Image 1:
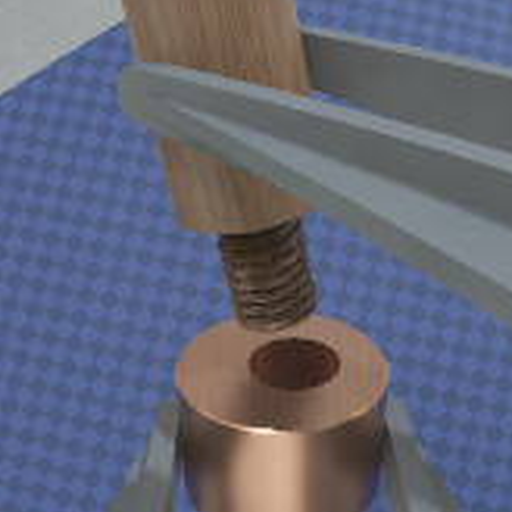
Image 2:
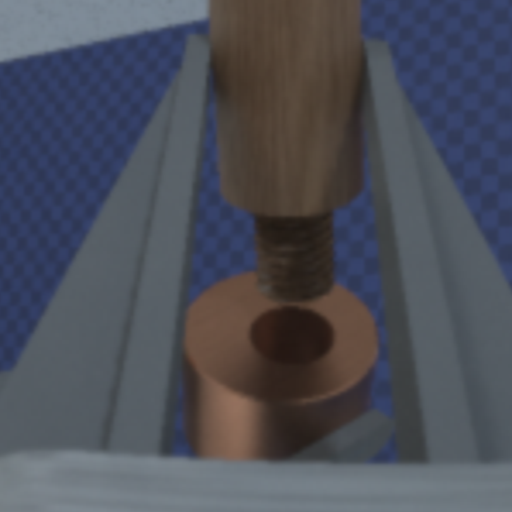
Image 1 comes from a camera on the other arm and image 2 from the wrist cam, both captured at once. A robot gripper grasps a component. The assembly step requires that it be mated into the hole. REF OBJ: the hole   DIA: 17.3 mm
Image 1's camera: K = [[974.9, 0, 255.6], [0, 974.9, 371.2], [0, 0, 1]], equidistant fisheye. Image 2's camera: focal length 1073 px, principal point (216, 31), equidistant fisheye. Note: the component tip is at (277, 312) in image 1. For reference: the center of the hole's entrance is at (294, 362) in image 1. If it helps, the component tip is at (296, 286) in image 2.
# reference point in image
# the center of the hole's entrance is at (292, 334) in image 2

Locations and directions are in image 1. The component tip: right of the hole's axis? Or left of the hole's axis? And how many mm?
3 mm left

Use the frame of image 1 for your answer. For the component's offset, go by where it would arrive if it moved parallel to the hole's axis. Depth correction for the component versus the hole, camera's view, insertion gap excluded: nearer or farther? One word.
nearer

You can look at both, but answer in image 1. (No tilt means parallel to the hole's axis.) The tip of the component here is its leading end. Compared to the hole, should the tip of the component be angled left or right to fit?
Left.

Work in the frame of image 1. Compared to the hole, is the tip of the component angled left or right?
Right.

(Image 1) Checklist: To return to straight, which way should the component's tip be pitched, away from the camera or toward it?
The tip should be pitched 3.7° away from the camera.

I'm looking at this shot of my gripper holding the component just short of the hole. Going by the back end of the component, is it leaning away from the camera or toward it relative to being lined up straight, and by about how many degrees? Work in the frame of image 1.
Away from the camera, 3.7°
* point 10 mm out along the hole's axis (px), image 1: (295, 317)
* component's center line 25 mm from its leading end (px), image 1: (249, 187)
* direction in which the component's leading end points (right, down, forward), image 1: [0.20, 0.84, 0.50]
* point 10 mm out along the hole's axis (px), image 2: (295, 297)
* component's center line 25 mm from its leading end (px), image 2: (291, 172)
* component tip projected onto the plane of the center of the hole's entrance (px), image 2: (293, 318)
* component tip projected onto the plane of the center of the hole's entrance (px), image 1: (277, 352)

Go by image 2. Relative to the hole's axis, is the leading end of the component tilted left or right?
right

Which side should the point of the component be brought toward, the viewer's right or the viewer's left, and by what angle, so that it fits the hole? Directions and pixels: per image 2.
The viewer's left, 5.5°
